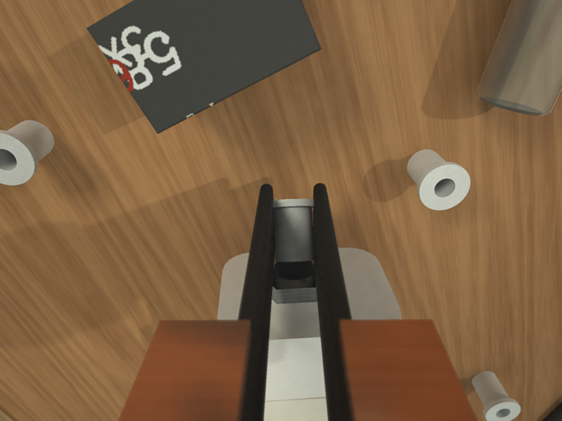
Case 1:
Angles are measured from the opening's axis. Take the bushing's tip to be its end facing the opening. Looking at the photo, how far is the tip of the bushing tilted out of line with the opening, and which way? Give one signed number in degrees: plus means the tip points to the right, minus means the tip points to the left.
2°
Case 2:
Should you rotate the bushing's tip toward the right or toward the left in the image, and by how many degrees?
Toward the left, 2°
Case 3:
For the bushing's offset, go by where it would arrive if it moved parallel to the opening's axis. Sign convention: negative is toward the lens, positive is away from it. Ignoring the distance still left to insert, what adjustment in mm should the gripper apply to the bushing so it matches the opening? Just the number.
1.3
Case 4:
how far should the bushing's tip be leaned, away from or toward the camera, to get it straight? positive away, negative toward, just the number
+33°
